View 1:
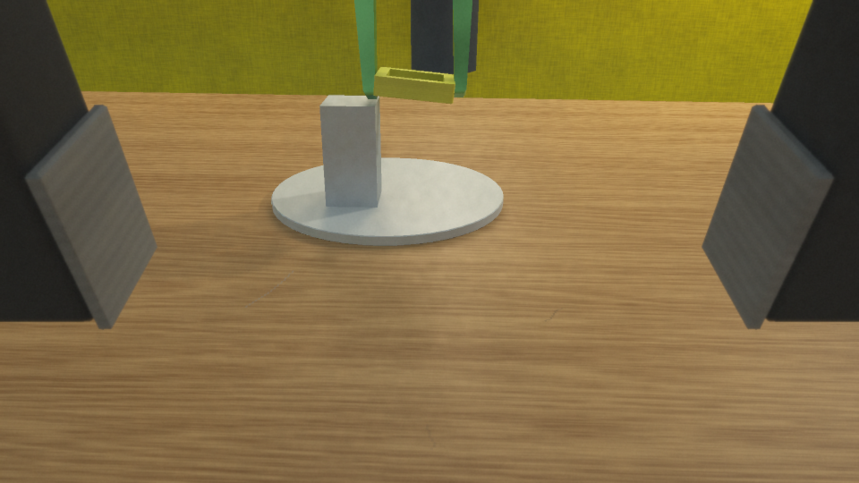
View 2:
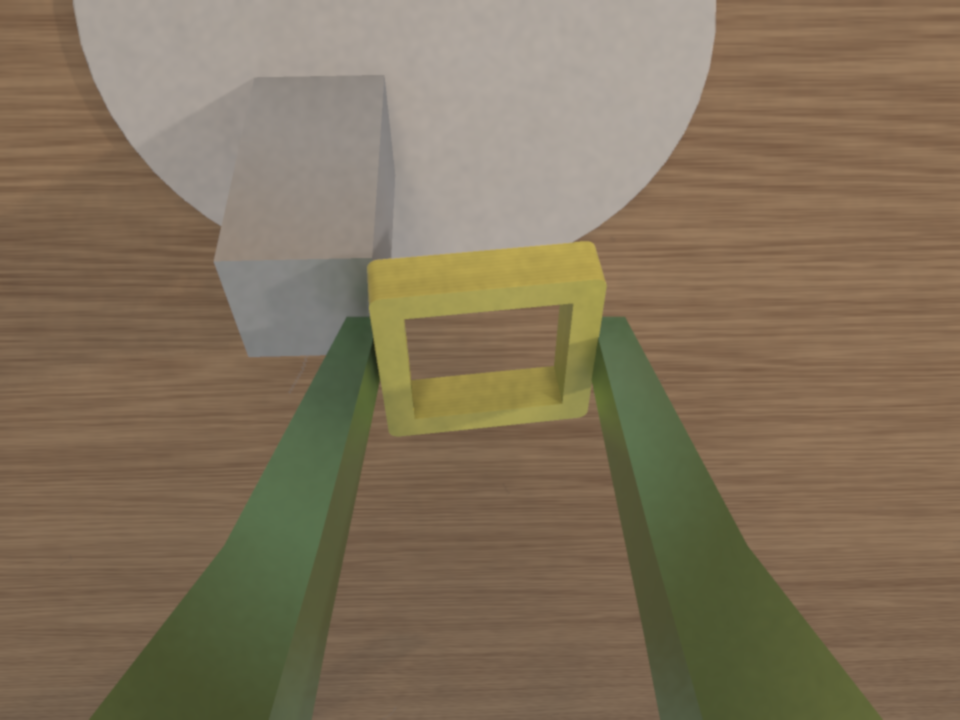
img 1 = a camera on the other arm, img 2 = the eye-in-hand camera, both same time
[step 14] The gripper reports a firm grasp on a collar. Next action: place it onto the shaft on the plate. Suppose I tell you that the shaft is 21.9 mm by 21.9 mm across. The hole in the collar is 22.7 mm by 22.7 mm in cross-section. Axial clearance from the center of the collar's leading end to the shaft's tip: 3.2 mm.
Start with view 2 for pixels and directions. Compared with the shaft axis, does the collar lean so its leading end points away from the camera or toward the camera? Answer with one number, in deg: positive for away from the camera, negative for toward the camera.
3
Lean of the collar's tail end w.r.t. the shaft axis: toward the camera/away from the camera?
toward
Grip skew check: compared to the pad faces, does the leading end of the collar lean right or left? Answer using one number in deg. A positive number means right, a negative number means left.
-7
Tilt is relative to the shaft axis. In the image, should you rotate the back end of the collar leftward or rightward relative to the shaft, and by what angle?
Leftward, 5°
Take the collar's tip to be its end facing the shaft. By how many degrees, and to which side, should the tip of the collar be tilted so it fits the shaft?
5° to the right
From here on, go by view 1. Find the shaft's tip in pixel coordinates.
(350, 100)
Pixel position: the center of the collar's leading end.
(414, 93)
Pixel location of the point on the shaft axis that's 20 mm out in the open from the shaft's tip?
(348, 50)
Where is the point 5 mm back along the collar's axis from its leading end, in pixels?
(415, 81)
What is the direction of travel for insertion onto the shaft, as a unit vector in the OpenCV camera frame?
[-0.01, 0.91, 0.41]
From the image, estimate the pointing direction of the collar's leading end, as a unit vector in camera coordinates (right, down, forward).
[-0.10, 0.92, 0.38]
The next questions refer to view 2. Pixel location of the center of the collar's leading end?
(482, 325)
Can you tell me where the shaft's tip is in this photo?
(306, 310)
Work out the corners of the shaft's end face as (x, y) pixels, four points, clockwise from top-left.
(213, 261), (372, 257), (386, 353), (248, 357)
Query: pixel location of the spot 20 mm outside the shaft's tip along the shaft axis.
(291, 424)
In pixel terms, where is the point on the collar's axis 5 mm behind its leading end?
(486, 351)
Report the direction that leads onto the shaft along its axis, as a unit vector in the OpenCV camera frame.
[-0.03, -0.79, 0.61]
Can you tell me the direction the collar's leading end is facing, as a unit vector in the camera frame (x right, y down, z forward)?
[-0.12, -0.77, 0.63]
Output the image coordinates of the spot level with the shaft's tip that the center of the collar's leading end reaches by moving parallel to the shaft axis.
(482, 309)
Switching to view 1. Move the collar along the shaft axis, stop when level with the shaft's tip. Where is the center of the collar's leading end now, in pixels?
(414, 101)
